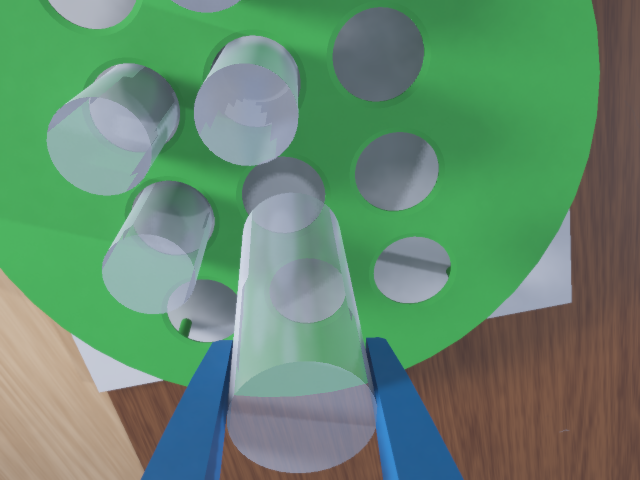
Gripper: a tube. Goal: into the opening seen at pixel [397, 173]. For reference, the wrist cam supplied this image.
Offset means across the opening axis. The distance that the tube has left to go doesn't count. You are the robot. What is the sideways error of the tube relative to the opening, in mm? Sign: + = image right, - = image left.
-36.9 mm

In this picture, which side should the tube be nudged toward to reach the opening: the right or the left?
It should be nudged toward the right.

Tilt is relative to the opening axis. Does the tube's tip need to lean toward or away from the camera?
It needs to lean away from the camera.
